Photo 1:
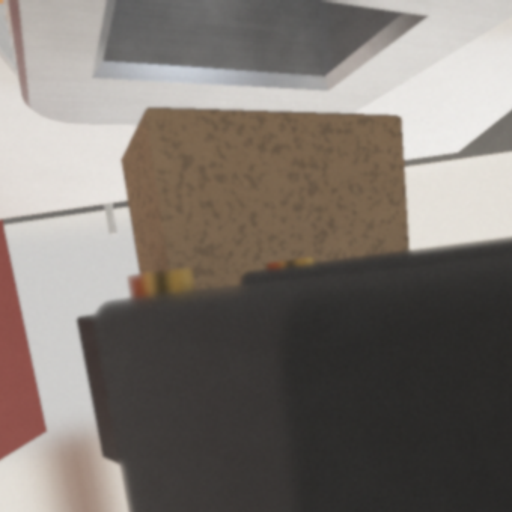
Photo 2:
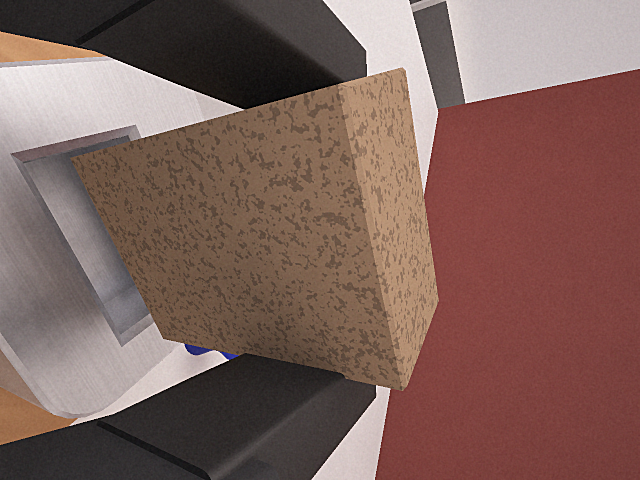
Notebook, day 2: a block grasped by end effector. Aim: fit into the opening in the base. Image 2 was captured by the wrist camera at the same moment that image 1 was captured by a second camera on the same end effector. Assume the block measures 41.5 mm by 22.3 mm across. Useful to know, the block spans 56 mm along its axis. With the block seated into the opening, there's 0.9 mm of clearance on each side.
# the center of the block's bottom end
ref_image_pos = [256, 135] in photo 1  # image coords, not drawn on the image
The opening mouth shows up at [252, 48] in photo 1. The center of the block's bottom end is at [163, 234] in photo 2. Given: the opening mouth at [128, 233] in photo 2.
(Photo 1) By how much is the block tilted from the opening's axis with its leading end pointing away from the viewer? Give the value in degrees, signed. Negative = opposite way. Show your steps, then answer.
If it were straight, the block would be seen about 75° from end-on
It's seen about 74° from end-on
Its back end leans 75 - 74 = 1° toward the viewer, so its leading end points away from the viewer
Answer: 1
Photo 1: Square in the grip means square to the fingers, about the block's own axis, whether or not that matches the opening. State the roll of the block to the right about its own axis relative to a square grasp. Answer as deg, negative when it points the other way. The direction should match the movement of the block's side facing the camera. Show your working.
Across its leading end, its midline runs from [134, 134] to [356, 135]
Square in the fingers, that would run from [157, 113] to [324, 149]
So it's rolled about 24° to the left
Answer: -24
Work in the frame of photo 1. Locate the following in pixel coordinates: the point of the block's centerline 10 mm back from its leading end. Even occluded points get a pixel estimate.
[263, 197]
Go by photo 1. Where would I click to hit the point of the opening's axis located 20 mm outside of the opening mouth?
[266, 179]
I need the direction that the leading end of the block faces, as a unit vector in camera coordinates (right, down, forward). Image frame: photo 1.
[-0.12, -0.98, -0.18]
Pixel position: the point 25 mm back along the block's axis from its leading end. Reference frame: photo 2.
[245, 231]
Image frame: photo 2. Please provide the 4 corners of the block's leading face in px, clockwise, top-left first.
[73, 160], [165, 135], [225, 284], [162, 334]
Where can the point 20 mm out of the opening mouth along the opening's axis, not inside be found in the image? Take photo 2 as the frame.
[182, 231]
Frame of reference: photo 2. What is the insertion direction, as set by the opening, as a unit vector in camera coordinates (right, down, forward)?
[-0.85, 0.01, 0.52]
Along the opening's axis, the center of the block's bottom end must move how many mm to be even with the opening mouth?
12.9 mm
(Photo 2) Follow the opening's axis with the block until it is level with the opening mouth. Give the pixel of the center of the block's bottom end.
[131, 235]
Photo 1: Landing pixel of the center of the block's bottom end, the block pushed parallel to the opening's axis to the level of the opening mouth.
[247, 49]
